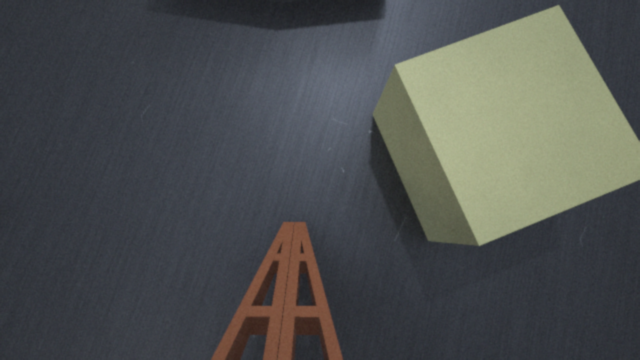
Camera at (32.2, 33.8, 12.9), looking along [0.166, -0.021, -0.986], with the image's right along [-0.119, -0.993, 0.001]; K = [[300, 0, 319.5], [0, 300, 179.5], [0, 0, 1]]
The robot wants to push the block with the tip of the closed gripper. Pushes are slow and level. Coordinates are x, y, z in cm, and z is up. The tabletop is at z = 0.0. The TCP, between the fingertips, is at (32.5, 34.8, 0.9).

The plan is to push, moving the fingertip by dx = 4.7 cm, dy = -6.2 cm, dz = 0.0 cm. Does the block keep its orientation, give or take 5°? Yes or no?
No

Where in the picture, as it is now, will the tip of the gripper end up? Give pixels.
(427, 98)

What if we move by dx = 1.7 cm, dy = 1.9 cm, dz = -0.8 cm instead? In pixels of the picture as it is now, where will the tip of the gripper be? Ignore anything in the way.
(248, 192)

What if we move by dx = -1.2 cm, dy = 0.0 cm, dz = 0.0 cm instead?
(297, 255)

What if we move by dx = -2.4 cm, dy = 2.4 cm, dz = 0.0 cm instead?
(238, 297)

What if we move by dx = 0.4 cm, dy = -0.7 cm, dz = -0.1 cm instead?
(311, 213)

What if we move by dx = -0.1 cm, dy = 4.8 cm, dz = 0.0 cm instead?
(174, 243)
